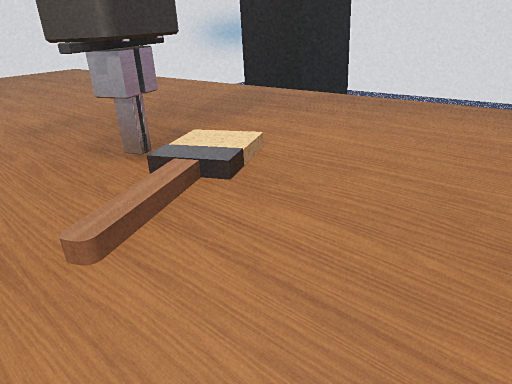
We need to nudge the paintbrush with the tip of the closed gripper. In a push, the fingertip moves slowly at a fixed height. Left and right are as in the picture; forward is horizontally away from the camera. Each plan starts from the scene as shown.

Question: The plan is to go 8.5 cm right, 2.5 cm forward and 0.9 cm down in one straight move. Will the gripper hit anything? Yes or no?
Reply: Yes

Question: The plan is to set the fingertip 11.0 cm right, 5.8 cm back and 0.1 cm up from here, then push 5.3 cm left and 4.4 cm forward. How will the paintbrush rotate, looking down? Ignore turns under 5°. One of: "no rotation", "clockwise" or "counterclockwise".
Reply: counterclockwise

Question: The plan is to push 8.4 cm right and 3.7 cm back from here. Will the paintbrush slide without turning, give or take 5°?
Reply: No.

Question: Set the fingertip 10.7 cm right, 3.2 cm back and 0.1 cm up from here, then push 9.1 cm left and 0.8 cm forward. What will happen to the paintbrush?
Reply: It slides, and turns counterclockwise by about 30° (seen from above).

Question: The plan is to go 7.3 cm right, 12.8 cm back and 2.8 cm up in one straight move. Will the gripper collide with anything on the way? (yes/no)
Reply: yes

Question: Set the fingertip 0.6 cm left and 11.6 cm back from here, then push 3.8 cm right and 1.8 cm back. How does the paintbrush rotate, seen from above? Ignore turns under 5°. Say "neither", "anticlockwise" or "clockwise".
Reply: anticlockwise

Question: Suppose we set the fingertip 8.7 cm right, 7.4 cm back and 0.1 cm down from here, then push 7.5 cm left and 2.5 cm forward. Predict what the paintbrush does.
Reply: It slides, and turns clockwise by about 35° (seen from above).

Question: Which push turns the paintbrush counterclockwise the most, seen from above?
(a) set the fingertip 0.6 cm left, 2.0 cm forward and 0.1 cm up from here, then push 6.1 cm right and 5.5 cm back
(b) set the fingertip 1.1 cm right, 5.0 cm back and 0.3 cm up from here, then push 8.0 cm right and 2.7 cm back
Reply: (b)

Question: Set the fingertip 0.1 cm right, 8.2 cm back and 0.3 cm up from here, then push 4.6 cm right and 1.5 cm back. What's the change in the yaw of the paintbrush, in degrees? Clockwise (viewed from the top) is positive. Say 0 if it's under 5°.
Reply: -22

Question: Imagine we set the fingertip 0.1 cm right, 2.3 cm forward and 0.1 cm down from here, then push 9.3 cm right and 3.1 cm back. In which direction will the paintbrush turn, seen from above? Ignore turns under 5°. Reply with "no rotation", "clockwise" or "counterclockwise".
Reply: clockwise

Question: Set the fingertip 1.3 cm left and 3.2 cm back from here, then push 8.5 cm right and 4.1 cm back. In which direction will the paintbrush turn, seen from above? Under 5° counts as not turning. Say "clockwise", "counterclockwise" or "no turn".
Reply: counterclockwise
